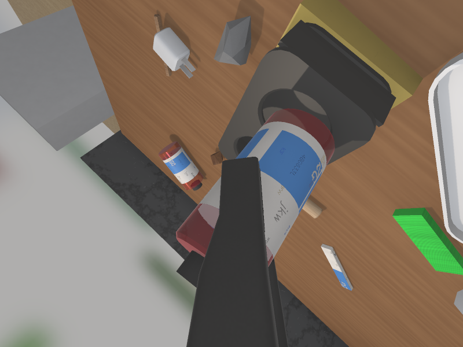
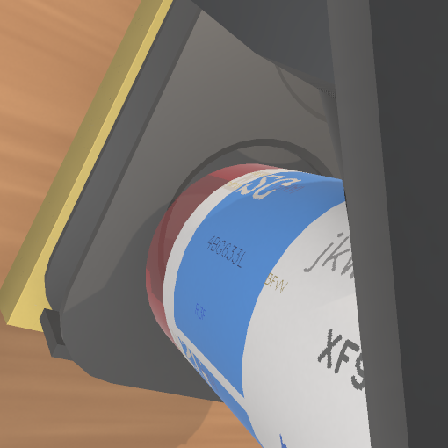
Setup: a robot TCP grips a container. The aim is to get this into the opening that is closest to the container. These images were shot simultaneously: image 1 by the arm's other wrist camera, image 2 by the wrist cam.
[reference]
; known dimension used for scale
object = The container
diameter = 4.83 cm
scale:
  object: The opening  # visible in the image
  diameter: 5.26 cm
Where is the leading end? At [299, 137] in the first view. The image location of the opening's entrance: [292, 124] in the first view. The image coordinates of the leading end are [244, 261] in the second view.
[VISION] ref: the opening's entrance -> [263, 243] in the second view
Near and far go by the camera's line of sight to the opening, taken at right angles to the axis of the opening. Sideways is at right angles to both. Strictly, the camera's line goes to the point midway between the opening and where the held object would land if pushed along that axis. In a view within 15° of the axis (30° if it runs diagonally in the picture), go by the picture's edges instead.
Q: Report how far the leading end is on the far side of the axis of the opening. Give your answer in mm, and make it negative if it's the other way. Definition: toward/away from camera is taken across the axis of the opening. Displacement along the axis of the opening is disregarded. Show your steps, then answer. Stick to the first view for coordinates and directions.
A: The first view: leading end at [299, 137], opening at [292, 124]
The second view: leading end at [244, 261], opening at [263, 243]
Let g be the gap along the axis, d the offset away from the first view's camera, and s the offset to the right in the first view
s ≈ 9.3 mm
In the first view it looks 4.0 mm out along the axis: 0.74 g + 0.67 d - 0.02 s = 4.0
In the second view it looks 5.8 mm across the axis (down is positive): -0.98 d + 0.19 s = 5.8
Solving: g = 9.4 mm, d = -4.1 mm
=> -4.1
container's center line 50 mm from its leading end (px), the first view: [261, 192]
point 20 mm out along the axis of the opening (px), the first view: [278, 142]
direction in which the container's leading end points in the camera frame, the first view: [0.57, -0.71, 0.42]
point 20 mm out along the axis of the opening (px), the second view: [301, 261]
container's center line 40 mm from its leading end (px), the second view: [337, 313]
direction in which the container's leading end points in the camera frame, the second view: [-0.56, -0.12, 0.82]
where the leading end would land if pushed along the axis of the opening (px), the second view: [228, 252]
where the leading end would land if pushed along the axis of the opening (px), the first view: [305, 128]
